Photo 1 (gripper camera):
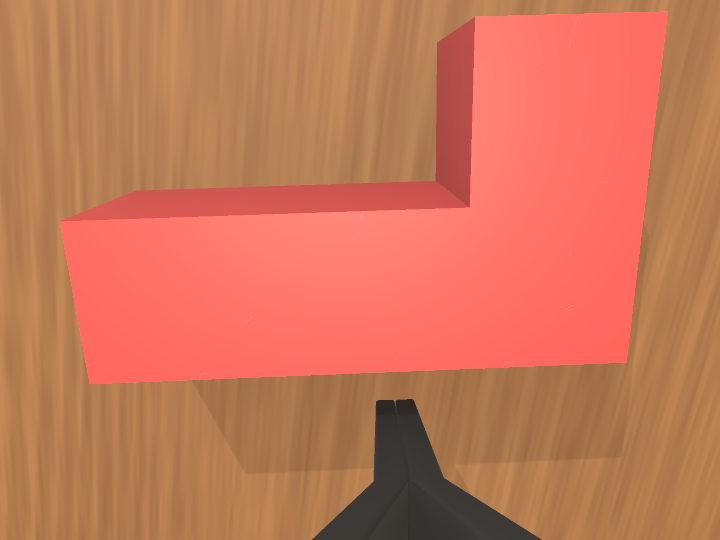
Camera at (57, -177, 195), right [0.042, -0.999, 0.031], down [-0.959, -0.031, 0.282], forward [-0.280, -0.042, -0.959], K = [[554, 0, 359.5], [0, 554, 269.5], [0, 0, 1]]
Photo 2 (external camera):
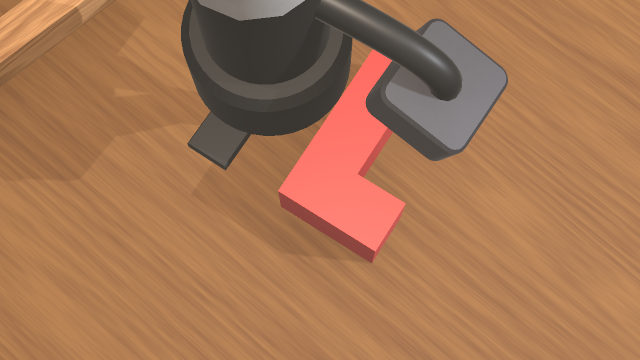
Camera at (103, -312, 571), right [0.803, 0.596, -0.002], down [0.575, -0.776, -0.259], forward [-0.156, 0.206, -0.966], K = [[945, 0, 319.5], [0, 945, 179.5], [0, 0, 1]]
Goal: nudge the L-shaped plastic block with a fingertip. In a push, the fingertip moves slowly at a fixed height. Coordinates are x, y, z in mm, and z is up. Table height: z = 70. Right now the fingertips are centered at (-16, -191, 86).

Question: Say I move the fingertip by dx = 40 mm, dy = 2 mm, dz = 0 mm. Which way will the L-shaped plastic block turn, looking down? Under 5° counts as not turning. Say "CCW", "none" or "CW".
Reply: none
